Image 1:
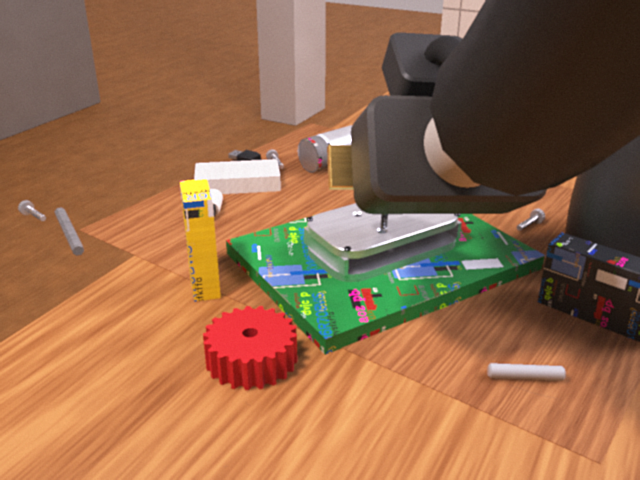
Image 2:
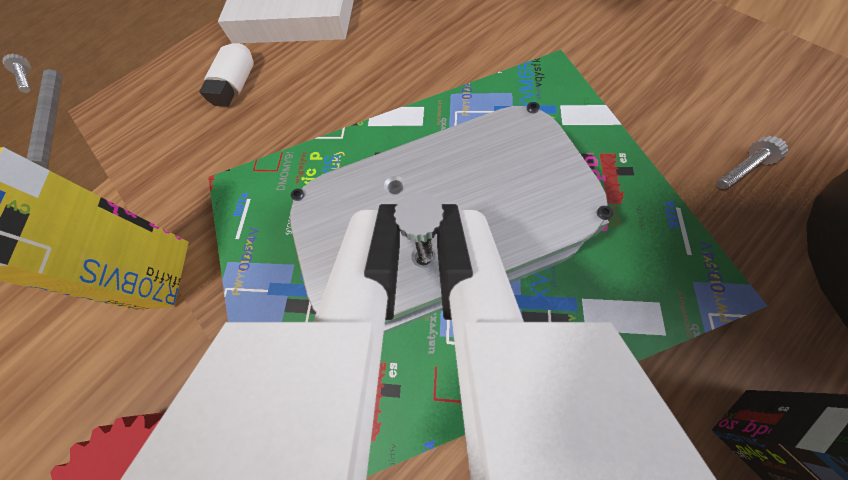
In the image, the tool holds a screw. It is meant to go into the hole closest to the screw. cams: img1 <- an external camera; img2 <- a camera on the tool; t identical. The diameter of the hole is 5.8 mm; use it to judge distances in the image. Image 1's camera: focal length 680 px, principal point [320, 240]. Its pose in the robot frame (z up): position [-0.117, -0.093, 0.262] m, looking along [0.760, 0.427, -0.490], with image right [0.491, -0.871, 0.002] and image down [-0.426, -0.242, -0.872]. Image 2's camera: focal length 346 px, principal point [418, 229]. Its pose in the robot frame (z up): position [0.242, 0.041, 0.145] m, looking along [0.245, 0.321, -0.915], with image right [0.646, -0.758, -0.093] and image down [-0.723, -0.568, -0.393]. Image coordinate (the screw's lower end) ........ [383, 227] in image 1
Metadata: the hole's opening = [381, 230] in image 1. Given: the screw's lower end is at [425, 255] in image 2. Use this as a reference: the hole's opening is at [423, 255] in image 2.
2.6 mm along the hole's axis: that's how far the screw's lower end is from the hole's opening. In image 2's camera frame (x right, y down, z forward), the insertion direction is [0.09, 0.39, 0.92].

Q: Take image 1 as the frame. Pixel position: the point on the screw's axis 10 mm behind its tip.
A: [384, 214]

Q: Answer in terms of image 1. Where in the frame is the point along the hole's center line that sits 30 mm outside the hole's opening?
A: [384, 191]

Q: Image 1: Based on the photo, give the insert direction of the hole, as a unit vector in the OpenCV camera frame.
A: [0.00, 0.87, 0.49]

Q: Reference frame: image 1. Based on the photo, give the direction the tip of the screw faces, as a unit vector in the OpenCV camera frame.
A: [-0.02, 0.88, 0.48]

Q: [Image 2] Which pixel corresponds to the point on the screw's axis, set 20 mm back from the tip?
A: [421, 230]

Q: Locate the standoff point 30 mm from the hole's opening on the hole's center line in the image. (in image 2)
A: [413, 217]

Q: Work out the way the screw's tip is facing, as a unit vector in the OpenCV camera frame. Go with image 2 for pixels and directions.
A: [0.08, 0.41, 0.91]

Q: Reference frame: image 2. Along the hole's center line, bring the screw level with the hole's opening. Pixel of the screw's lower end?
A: [426, 257]

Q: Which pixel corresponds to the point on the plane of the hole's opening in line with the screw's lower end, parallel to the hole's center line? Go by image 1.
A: [383, 231]

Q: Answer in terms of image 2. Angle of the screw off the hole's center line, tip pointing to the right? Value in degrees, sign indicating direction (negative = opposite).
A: -1

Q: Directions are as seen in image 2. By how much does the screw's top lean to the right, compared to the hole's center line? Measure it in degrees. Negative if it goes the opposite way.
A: +1

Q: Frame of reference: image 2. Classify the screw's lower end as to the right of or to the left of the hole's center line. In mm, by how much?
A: 1 mm right

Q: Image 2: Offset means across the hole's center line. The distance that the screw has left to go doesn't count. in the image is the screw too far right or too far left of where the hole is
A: too far right

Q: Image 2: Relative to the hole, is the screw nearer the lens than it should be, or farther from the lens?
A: Nearer
